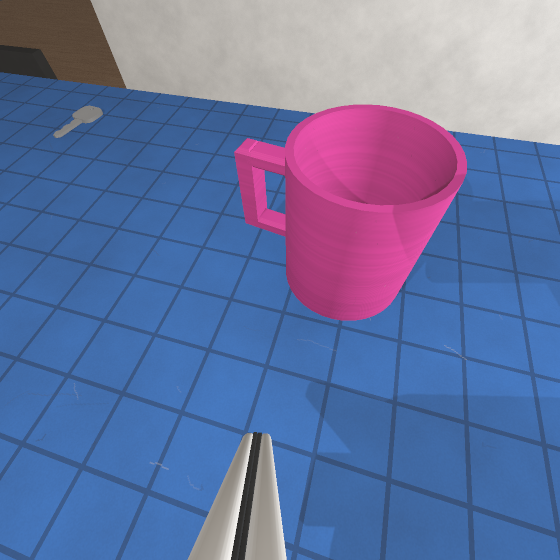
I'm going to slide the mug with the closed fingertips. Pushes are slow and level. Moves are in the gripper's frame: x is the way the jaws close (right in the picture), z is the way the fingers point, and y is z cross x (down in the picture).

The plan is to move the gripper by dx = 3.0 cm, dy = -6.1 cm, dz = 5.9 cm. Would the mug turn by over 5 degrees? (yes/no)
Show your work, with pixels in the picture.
The push goes from (257, 439) to (332, 242).
In the picture, it goes mostly up.
The center of mass is at (340, 226). Projected to the push's height, it's at (342, 218).
The push's line passes through the center of mass.
Pushing up, through the center of mass, slides it with almost no turn.
Answer: no

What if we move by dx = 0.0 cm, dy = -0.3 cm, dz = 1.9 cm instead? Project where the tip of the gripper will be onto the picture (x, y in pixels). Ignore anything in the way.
(264, 398)

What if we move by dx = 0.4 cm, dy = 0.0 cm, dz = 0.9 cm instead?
(270, 422)

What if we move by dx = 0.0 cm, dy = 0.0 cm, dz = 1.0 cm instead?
(260, 419)

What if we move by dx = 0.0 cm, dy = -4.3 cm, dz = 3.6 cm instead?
(265, 289)

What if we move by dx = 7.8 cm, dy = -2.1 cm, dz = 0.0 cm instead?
(507, 386)

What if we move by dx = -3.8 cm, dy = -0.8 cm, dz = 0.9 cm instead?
(154, 397)
